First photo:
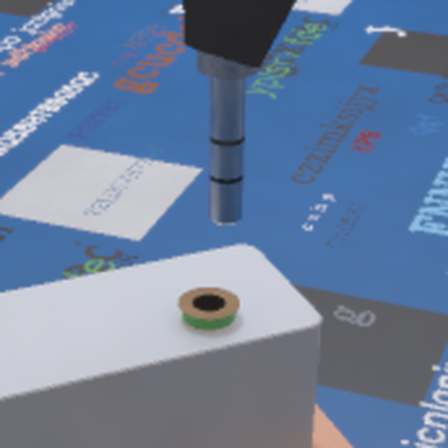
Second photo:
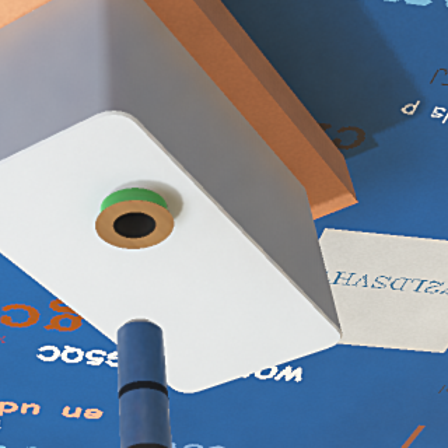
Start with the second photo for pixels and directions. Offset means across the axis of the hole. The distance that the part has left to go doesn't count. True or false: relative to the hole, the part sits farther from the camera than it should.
False
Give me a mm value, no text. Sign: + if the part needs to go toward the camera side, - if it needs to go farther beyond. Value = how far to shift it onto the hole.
-3
